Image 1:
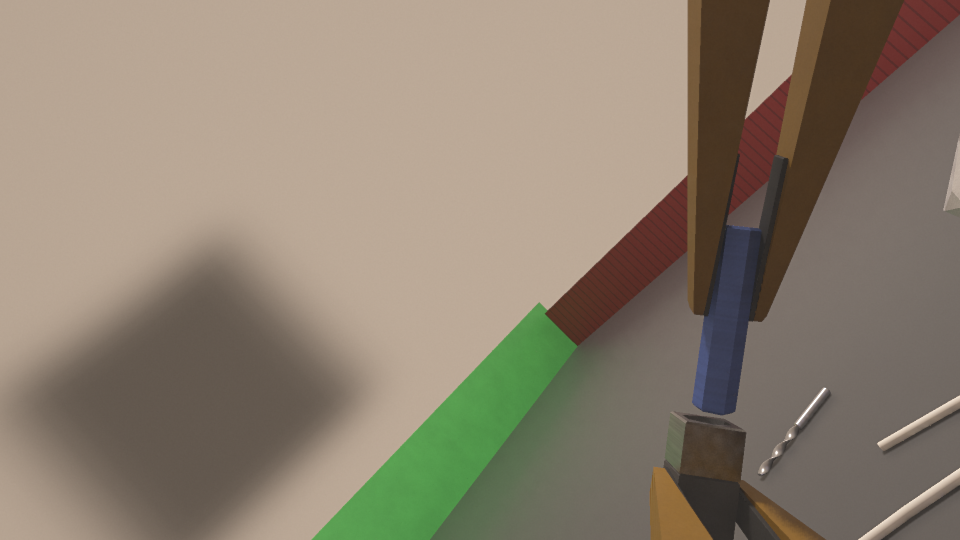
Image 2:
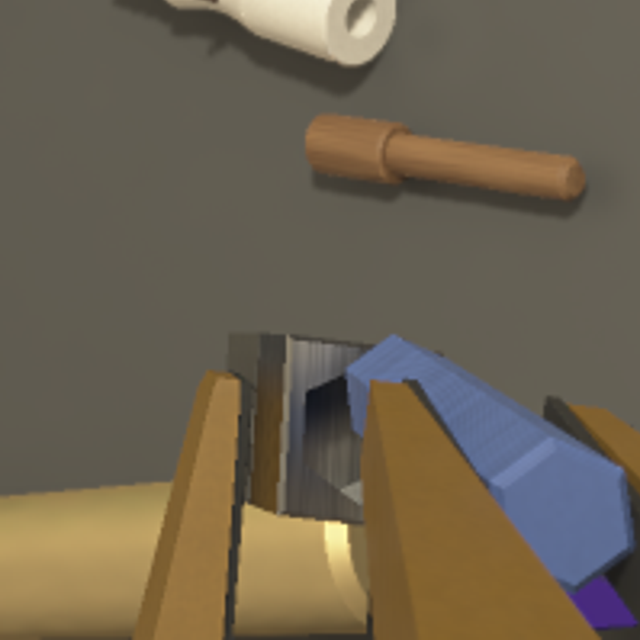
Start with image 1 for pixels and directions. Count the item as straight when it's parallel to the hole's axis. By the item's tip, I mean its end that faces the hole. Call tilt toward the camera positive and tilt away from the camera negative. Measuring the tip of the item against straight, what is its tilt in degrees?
-9°

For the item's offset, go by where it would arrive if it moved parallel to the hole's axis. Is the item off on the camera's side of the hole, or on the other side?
the other side

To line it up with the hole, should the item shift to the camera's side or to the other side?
the camera's side

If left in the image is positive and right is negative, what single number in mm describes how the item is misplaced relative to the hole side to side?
-1.0 mm

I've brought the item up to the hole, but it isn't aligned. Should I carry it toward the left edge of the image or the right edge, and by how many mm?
The left edge, 1.0 mm

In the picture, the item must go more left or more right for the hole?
More left
